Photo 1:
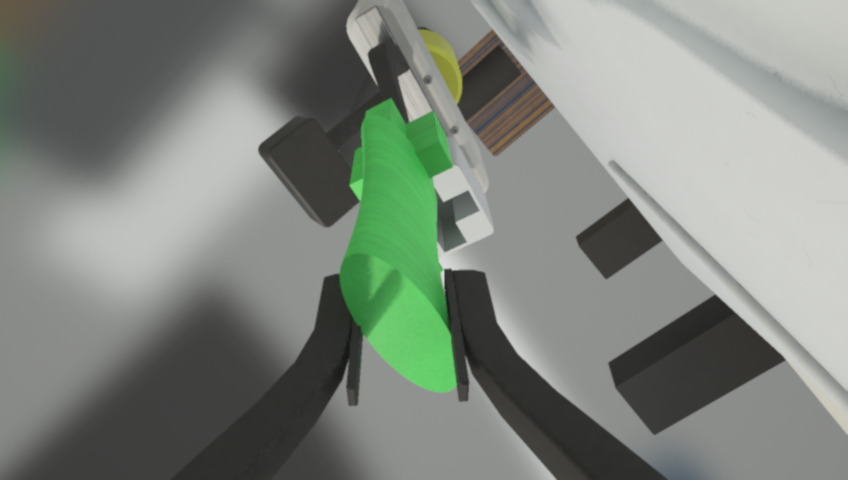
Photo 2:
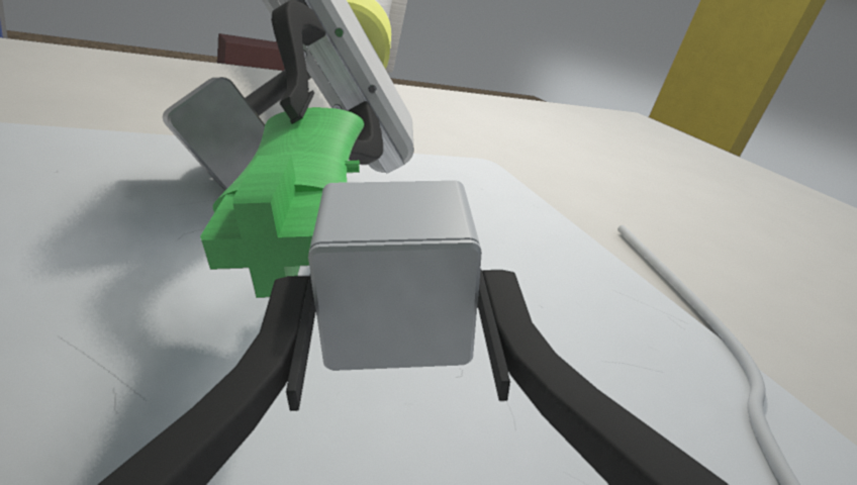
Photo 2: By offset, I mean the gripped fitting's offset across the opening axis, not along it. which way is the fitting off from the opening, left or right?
left
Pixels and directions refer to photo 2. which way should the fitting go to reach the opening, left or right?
right
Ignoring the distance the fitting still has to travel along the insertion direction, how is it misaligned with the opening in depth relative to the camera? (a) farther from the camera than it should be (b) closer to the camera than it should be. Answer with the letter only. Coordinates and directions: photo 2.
a
